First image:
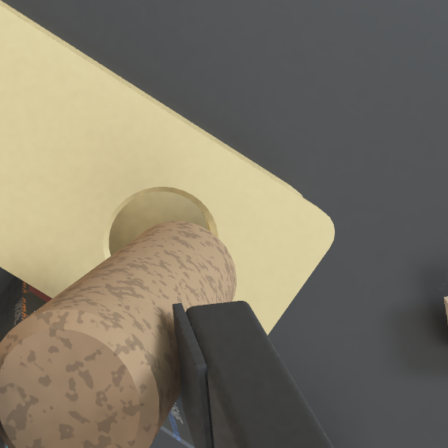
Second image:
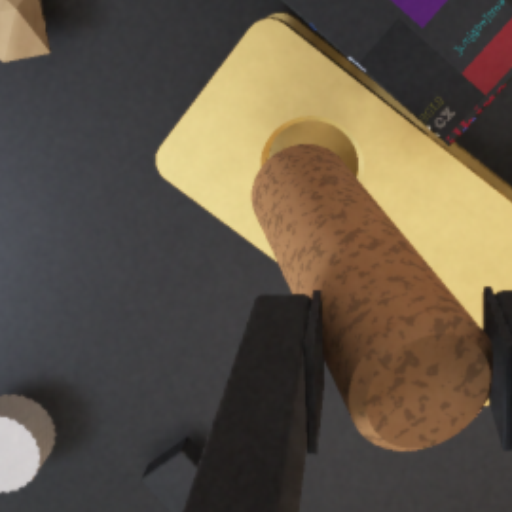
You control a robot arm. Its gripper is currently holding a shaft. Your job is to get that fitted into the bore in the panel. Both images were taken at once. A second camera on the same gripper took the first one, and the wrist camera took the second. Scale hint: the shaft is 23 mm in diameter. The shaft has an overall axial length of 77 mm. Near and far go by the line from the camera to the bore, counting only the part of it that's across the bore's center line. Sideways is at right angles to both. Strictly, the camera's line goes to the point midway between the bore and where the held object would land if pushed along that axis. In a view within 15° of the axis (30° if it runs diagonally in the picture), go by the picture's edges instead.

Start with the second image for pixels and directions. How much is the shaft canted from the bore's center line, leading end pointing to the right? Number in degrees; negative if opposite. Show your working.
Leading end at (299, 189)
50 mm back along its center line: (369, 298)
If it were straight, that would be at (271, 270)
The difference has a component of 96.4 px to the right
At about 5.9 px/mm, that's 96.4 / 5.9 = 16.3 mm
Its tail end leans asin(16.3 / 50) = 19° that way, so its leading end points to the left
Final answer: -19

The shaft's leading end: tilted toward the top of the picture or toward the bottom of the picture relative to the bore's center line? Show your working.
Leading end at (299, 189)
50 mm back along its center line: (369, 298)
If it were straight, that would be at (271, 270)
The difference has a component of 34.2 px toward the bottom of the picture
At about 5.56 px/mm, that's 34.2 / 5.56 = 6.2 mm
Its tail end leans asin(6.2 / 50) = 7° that way, so its leading end points toward the top of the picture
Final answer: up

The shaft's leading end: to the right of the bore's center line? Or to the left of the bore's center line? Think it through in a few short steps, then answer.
Leading end at (299, 189), bore at (312, 166)
Gap along the axis ≈ 22.3 mm
Pushed straight in, it lands at (308, 165)
Its miss has a component of 3.7 px to the left
Scale that way ≈ 3.96 px/mm
Offset = 3.7 / 3.96 = 0.9 mm
Final answer: left
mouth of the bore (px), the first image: (160, 243)
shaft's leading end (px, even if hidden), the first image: (180, 275)
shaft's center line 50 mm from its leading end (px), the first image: (119, 343)
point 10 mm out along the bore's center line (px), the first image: (167, 256)
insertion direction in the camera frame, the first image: [-0.01, -0.17, 0.98]
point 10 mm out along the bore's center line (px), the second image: (308, 177)
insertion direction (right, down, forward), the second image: [0.02, -0.21, 0.98]
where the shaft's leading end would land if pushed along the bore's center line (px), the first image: (165, 244)

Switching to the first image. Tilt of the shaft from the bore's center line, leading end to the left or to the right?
right

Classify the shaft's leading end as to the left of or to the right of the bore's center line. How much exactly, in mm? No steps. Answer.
right, 0.7 mm
